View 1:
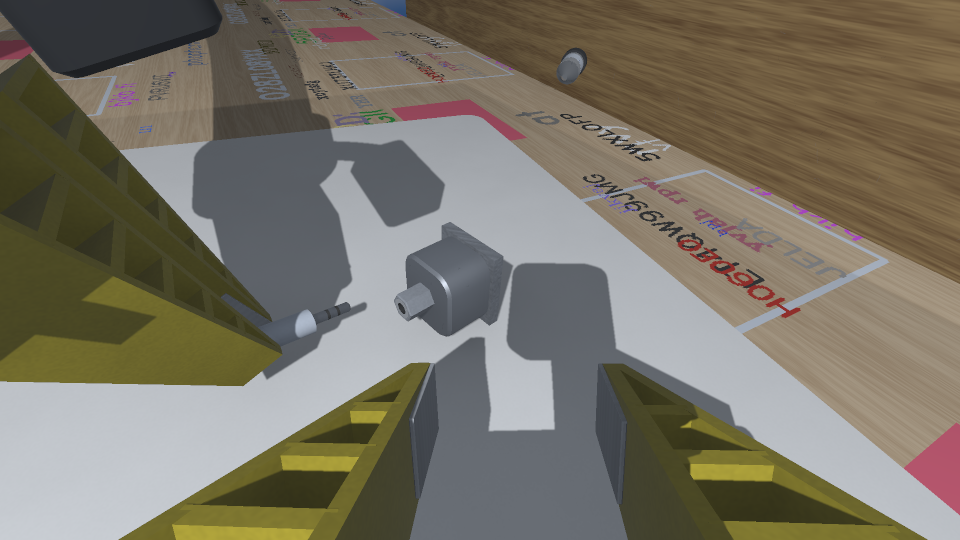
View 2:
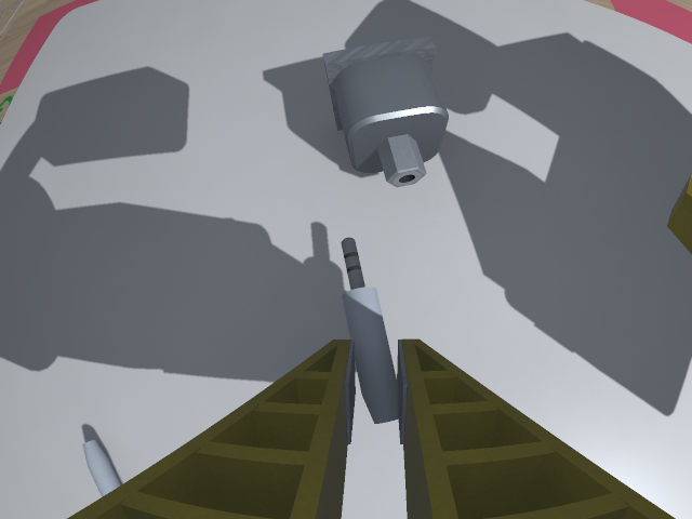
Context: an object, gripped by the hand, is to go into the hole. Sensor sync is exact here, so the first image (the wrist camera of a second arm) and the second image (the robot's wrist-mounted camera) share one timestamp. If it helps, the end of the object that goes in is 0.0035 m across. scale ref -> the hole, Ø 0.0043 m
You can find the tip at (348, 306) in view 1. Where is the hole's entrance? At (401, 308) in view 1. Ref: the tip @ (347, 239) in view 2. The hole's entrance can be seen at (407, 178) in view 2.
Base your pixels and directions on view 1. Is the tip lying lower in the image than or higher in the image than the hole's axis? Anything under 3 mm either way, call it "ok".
Higher

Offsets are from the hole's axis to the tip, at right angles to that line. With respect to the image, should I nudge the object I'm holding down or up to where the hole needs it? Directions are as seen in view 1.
down

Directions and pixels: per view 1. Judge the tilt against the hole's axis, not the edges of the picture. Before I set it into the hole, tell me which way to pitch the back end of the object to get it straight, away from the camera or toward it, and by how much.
Away from the camera by 5°

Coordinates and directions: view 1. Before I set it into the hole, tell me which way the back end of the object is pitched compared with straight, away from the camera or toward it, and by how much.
Toward the camera by 5°

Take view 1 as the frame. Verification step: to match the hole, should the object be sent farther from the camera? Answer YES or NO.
NO
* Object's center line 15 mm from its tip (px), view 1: (307, 322)
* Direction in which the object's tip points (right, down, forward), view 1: [0.72, -0.30, 0.63]
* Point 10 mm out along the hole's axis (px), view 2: (417, 215)
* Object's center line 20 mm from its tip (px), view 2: (364, 317)
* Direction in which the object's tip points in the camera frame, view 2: [-0.19, -0.91, 0.37]
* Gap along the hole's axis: 10.6 mm
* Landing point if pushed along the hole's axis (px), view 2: (339, 200)
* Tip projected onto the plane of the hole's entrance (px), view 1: (375, 293)

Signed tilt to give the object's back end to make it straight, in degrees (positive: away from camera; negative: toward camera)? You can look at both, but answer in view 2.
+7°

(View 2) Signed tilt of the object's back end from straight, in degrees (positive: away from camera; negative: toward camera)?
-7°

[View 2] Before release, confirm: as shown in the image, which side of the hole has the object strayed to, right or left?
Left

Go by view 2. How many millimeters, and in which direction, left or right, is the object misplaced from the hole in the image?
17.9 mm, left
